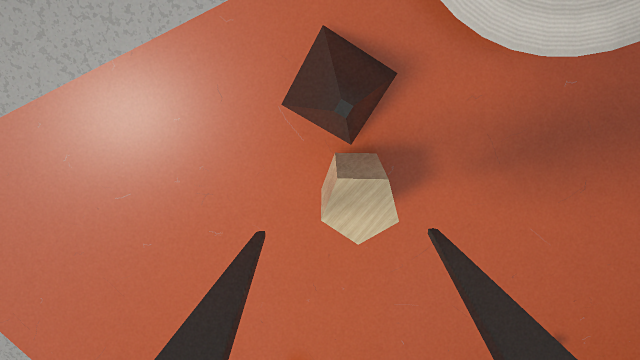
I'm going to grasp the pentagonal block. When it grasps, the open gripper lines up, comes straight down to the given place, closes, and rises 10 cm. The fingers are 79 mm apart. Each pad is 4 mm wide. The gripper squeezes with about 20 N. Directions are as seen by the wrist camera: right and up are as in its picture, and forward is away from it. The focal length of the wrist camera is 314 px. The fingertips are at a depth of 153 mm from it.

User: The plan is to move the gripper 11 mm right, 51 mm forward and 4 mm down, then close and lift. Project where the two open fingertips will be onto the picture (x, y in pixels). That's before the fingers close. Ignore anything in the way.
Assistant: (295, 226) and (417, 224)

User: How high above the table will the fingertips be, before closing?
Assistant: 11 mm

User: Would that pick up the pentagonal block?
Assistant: No.

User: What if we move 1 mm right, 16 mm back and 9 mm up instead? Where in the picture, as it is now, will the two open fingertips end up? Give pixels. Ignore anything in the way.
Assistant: (261, 219) and (443, 216)

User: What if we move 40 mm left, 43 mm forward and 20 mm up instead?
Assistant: (213, 189) and (339, 187)

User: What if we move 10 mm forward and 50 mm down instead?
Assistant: (268, 326) and (421, 324)

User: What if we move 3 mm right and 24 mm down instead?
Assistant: (271, 282) and (433, 280)
